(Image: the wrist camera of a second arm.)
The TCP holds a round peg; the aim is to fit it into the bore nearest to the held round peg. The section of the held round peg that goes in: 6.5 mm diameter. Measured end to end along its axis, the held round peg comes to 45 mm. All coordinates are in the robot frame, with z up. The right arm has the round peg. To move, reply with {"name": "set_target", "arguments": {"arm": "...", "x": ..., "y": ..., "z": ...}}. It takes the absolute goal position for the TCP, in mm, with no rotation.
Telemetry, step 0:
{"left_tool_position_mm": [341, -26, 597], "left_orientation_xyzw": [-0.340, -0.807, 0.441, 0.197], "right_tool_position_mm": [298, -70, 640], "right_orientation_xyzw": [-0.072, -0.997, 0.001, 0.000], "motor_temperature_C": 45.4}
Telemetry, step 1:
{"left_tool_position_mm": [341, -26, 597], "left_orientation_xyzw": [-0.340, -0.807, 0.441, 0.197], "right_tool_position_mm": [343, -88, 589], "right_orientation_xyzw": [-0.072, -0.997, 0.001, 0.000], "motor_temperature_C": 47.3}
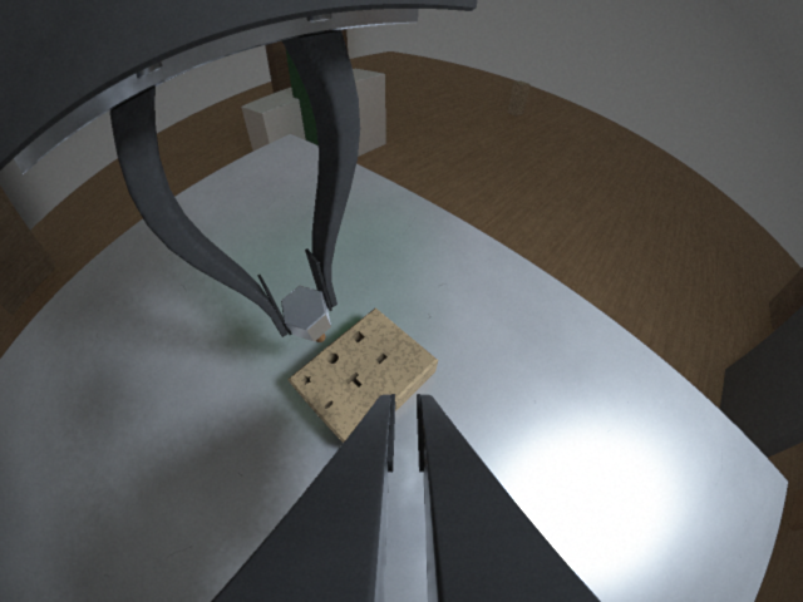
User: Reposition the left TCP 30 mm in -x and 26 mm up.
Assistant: {"name": "set_target", "arguments": {"arm": "left", "x": 311, "y": -26, "z": 623}}
